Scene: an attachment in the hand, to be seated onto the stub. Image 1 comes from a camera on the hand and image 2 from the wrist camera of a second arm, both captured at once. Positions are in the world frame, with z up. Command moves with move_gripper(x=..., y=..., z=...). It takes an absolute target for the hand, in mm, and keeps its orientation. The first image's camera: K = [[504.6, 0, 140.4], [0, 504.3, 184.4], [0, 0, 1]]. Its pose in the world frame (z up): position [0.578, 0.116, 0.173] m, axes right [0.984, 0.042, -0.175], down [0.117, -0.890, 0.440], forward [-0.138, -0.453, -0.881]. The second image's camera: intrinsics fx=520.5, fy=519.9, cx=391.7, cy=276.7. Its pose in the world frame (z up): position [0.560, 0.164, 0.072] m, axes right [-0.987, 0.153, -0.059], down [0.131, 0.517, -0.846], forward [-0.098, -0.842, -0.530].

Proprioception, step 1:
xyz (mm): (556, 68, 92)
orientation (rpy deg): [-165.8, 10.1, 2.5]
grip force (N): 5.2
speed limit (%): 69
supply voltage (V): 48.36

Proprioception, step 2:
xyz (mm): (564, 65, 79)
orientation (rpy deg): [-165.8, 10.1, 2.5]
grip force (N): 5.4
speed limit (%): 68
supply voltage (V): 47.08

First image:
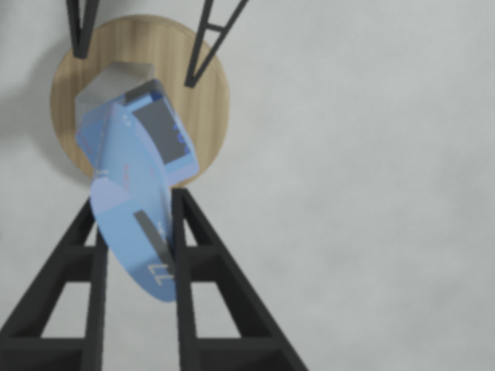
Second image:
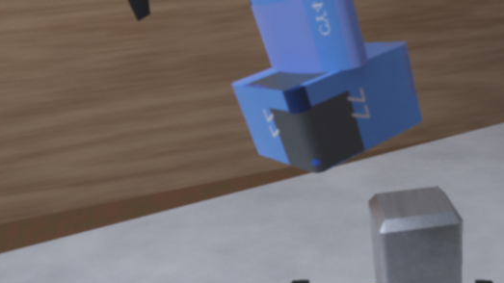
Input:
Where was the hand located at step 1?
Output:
(556, 68, 92)
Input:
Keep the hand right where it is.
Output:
move_gripper(x=564, y=65, z=79)
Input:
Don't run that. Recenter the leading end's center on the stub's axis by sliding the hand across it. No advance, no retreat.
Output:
move_gripper(x=549, y=59, z=79)
